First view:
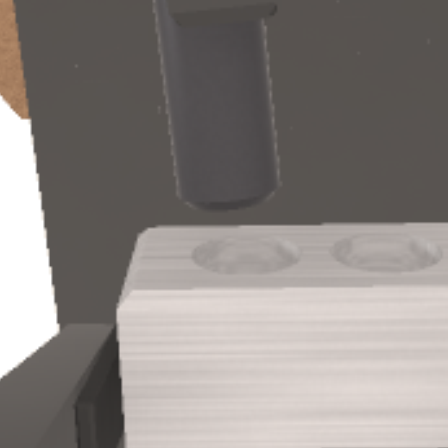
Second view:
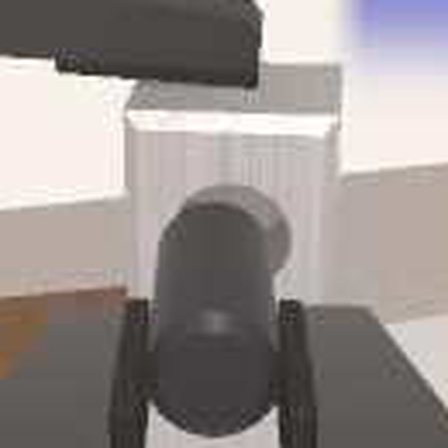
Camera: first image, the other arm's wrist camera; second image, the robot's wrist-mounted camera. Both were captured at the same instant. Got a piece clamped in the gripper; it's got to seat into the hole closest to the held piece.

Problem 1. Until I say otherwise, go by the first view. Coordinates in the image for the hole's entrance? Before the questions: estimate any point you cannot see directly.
[246, 253]
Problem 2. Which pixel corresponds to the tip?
[230, 200]
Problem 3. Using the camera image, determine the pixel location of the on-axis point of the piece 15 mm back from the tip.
[217, 87]
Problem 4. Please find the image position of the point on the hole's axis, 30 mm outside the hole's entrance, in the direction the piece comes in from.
[242, 31]
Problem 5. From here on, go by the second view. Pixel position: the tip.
[213, 250]
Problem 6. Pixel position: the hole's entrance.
[231, 238]
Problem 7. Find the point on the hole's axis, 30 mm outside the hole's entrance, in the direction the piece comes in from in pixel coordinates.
[206, 354]
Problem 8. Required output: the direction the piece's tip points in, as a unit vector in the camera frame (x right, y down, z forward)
[0.08, -0.32, 0.94]
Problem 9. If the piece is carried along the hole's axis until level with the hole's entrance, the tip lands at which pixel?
[220, 223]
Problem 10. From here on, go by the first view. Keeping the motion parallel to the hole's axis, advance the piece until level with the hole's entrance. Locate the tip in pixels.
[231, 257]
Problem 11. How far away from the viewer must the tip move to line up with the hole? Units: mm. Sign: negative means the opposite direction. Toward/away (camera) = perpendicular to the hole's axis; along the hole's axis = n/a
1.4
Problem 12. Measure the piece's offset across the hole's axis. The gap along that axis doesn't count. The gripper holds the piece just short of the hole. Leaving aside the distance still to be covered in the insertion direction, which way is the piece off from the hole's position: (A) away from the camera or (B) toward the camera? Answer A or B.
B
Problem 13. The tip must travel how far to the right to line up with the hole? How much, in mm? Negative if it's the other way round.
2.0
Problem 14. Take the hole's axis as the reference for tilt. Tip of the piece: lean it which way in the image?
Left
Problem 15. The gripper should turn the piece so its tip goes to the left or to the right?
So the tip goes to the left.
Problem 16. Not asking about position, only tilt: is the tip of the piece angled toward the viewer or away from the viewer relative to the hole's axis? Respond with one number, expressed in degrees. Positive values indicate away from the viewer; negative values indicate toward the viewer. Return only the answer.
-6
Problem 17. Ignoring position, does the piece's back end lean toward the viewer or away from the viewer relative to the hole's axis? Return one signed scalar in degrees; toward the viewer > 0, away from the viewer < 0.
-6
